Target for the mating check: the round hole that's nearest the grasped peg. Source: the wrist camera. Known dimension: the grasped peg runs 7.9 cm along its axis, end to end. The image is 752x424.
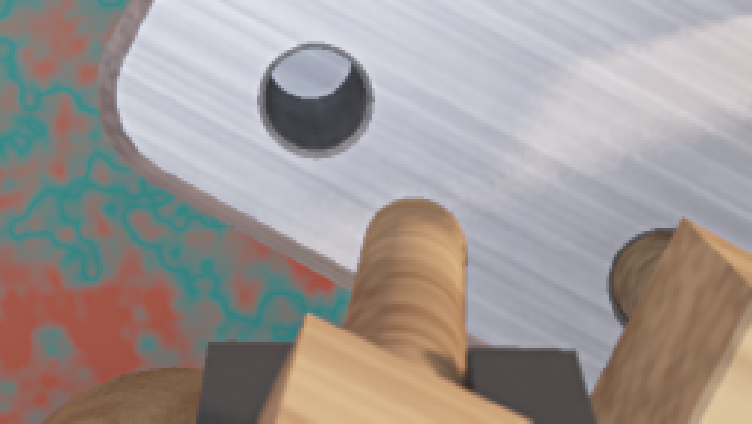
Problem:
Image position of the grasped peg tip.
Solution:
(414,249)
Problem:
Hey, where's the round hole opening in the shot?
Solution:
(315,100)
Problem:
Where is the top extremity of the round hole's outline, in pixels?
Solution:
(315,49)
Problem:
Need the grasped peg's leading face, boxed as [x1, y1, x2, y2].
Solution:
[362, 197, 467, 301]
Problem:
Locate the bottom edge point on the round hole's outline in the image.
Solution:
(315,151)
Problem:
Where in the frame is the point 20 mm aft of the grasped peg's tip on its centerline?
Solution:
(406,319)
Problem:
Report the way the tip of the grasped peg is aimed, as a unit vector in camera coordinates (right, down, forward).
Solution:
[0.15, 0.01, 0.99]
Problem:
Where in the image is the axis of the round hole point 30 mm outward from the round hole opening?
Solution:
(324,161)
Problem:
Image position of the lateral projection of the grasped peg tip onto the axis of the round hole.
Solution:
(318,120)
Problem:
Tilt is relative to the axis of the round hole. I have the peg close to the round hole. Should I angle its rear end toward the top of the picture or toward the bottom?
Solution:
Top
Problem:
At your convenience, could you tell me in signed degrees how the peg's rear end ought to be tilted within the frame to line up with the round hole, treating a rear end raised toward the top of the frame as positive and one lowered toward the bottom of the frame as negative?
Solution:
+2°
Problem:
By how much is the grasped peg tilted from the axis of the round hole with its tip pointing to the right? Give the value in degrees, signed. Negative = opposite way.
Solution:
+6
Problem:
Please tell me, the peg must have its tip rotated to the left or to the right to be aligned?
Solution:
To the left.
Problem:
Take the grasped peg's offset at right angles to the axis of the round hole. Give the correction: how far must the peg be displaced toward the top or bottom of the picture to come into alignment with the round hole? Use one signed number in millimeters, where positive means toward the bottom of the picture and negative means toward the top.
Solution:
-10 mm
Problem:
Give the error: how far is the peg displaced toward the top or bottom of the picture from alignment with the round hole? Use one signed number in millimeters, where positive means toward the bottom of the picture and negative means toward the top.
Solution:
+10 mm
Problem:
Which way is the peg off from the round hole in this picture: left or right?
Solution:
right
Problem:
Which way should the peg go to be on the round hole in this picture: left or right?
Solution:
left
